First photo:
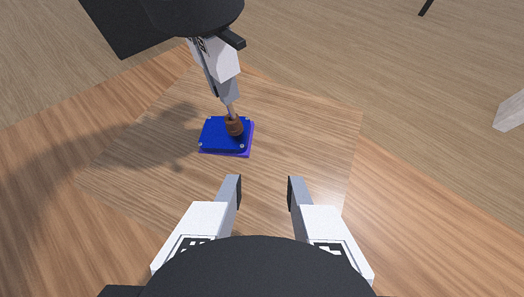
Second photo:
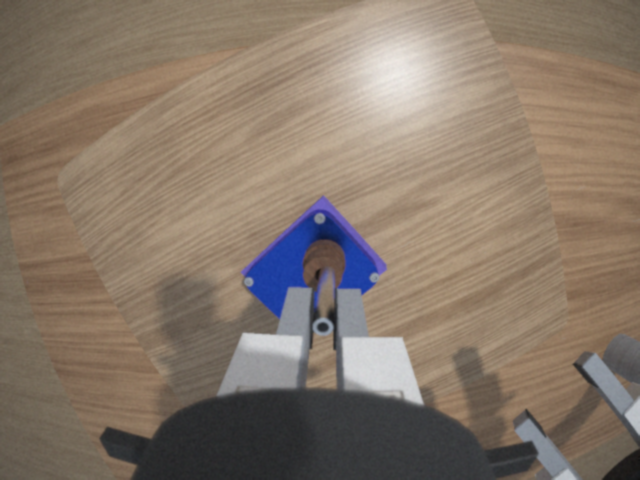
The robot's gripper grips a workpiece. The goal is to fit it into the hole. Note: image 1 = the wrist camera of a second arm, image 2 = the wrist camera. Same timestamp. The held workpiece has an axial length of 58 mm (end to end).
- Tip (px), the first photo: (233, 117)
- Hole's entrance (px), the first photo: (231, 118)
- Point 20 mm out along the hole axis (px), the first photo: (228, 108)
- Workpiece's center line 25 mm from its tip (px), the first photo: (229, 105)
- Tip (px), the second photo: (327, 273)
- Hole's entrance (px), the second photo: (322, 275)
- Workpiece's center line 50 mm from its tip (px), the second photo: (323, 317)
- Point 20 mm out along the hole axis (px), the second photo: (320, 290)
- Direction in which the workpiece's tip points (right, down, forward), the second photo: [0.05, -0.30, 0.95]
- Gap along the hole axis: 2 mm
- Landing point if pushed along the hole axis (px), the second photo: (327, 271)
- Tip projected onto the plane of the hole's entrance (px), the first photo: (233, 118)
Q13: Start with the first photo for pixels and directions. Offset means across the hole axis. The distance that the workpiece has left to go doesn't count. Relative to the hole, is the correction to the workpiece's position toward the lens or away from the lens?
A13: Away from the lens
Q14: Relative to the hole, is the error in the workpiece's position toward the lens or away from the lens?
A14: Toward the lens
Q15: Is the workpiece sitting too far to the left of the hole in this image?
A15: No
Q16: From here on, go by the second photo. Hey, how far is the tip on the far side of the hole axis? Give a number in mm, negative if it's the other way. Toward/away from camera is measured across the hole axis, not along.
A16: -3
